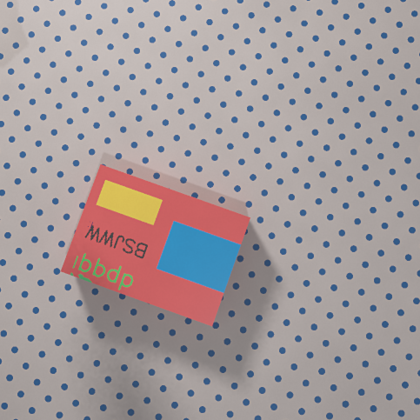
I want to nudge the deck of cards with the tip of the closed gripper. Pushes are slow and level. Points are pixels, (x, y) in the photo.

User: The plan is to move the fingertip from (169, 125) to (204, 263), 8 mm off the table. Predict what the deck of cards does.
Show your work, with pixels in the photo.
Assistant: In the photo, it goes mostly down.
The center of mass is at (158, 243).
The push's line passes right of the center of mass.
Pushing down, right of the center of mass, turns it clockwise.
Answer: It slides, and turns clockwise by about 35° (seen from above).
